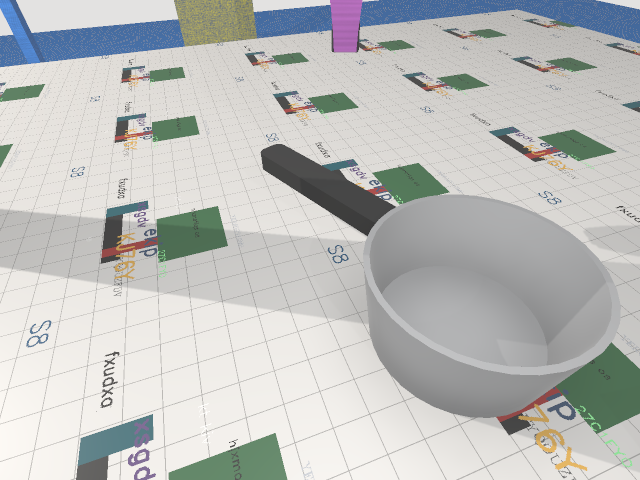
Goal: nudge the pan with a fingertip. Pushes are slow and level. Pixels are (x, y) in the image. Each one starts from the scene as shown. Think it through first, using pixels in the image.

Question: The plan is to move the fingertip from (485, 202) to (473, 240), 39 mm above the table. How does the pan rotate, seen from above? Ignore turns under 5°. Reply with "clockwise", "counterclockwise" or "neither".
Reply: Center of mass: (451, 297)
Looking along the push, its line passes 2 mm left of the center of mass.
That leaves almost no lever to turn it.
Answer: neither

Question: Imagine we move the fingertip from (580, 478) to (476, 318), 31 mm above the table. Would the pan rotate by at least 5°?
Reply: Center of mass: (451, 297)
Looking along the push, its line passes 1 mm right of the center of mass.
That leaves almost no lever to turn it.
Answer: No
